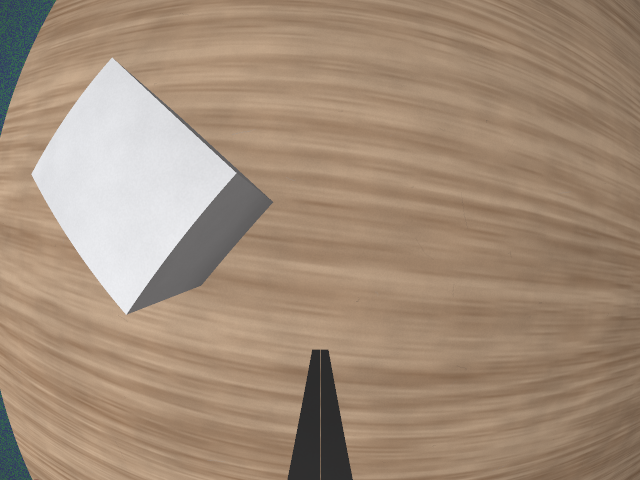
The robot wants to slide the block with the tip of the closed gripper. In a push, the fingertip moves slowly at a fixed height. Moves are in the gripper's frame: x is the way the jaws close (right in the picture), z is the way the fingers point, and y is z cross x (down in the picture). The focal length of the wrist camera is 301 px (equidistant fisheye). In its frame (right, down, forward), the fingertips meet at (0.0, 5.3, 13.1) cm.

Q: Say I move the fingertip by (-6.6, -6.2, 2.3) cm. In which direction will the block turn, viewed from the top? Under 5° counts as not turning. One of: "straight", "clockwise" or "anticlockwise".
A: straight

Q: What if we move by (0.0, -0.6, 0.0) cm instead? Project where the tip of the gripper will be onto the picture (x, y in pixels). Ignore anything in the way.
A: (320, 346)

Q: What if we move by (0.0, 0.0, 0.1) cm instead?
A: (320, 354)
